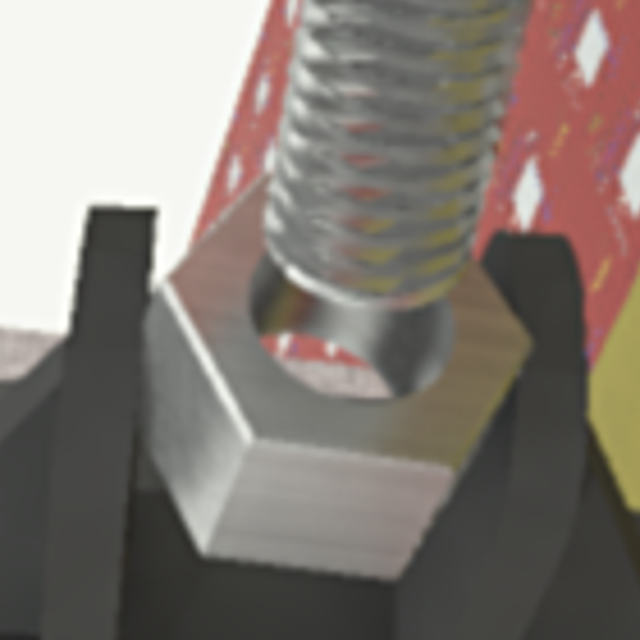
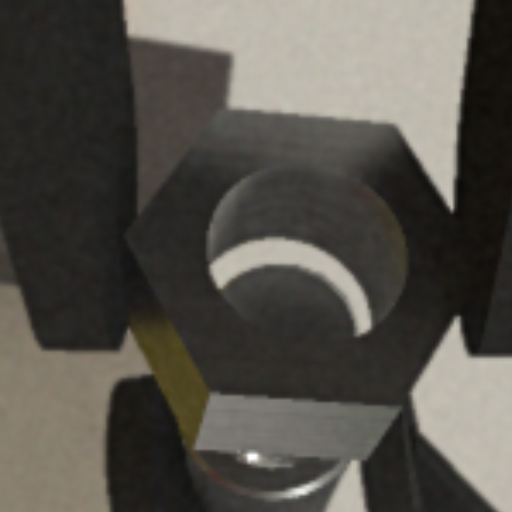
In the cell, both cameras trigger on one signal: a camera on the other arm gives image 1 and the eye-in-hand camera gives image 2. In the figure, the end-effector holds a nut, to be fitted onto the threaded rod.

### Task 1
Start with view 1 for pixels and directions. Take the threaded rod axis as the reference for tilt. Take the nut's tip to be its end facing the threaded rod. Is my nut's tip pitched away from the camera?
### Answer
No.
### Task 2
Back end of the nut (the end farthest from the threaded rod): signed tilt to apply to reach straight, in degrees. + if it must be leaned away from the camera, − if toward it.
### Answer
-7.8°
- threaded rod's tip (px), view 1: [367, 241]
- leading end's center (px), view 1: [353, 310]
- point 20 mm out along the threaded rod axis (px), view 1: [312, 503]
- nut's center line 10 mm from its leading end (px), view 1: [305, 417]
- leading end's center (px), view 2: [281, 320]
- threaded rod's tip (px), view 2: [279, 340]
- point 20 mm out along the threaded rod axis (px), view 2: [290, 250]
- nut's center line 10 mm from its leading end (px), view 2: [307, 252]
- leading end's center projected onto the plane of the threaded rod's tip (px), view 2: [279, 338]
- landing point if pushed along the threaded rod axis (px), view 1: [367, 240]
